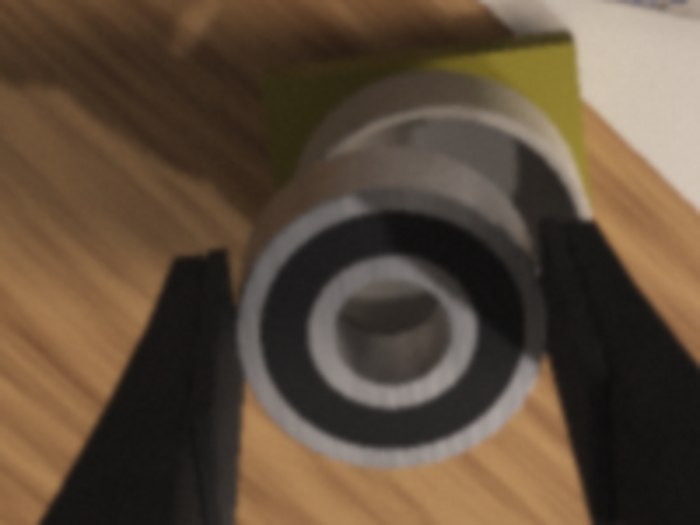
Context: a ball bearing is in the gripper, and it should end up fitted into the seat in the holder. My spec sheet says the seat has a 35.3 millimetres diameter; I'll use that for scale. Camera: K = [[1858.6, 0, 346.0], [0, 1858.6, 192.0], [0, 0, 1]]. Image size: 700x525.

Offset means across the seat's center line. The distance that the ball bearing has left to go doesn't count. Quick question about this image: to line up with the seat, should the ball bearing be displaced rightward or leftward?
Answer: It should be displaced rightward.

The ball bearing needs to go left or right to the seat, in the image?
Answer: Right

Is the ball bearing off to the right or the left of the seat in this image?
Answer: The left

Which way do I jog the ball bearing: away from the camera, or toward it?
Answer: away

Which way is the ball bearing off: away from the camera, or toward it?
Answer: toward

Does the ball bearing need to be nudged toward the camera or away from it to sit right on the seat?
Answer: Away from it

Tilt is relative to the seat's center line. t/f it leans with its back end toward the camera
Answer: false

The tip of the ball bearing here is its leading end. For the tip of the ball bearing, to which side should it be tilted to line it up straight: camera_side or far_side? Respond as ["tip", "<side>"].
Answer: ["tip", "far_side"]
